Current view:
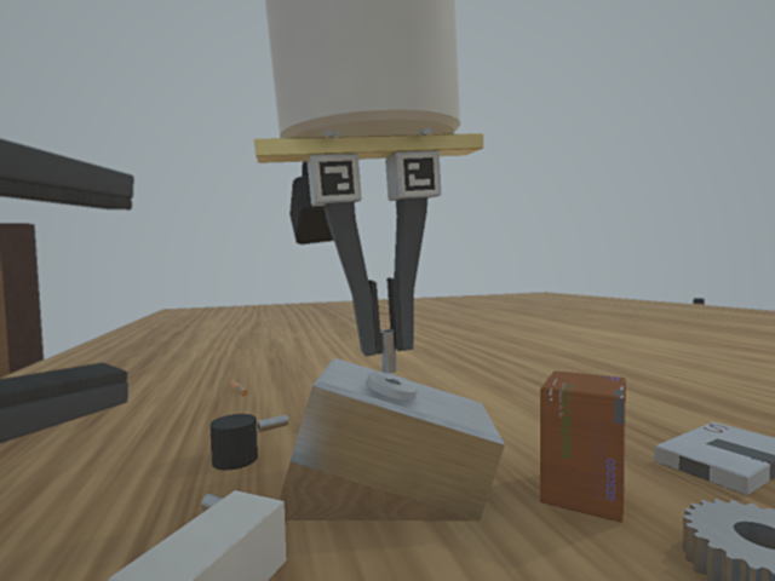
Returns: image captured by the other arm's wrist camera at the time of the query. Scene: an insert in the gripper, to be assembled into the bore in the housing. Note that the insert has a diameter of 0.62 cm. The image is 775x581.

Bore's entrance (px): (393, 381)
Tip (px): (389, 370)
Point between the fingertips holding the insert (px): (387, 349)
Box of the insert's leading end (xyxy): [382, 368, 397, 373]
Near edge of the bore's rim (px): (392, 383)
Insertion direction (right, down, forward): [-0.29, 0.96, 0.07]
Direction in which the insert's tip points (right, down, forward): [0.07, 0.99, 0.15]
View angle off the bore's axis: 75°
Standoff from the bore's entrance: 3 mm
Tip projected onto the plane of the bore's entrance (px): (387, 378)
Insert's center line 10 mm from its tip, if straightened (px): (396, 347)
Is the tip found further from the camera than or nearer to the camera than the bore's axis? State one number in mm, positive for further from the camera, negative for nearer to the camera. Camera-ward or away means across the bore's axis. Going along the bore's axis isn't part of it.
2
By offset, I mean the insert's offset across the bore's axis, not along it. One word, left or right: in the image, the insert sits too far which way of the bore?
left
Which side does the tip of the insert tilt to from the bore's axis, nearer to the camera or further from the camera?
Further
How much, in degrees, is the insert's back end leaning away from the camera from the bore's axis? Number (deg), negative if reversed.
-7
